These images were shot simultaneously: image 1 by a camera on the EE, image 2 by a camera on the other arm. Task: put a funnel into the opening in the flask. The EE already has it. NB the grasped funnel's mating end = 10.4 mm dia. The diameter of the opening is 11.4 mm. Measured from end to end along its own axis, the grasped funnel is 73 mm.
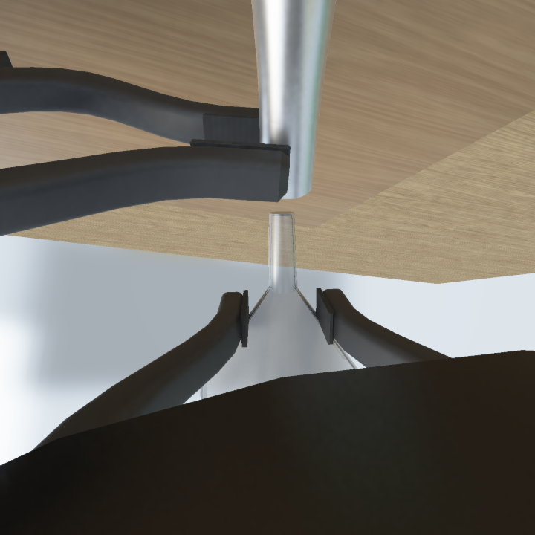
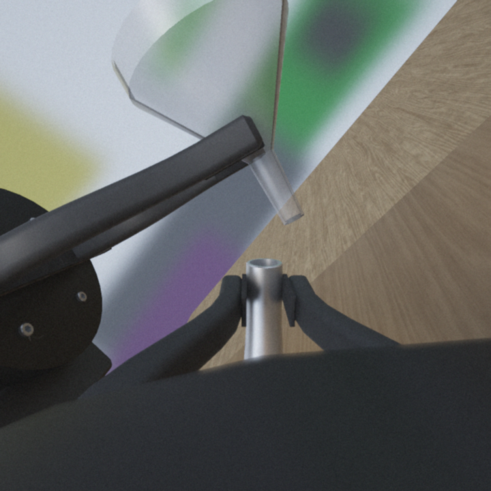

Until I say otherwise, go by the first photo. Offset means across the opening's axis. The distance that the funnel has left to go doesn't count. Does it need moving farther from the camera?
No.
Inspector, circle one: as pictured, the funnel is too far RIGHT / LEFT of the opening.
Left
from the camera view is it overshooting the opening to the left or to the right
to the left
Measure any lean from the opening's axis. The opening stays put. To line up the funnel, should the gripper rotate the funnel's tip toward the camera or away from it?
Rotate the tip 29° toward the camera.
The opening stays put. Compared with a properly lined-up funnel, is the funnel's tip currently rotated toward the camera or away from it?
The tip is rotated 29° away from the camera.
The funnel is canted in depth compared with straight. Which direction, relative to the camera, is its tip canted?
Away from the camera
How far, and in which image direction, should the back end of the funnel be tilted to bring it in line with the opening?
3° to the left
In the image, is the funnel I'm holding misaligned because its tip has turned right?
No
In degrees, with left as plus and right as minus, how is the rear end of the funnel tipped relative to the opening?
-3°
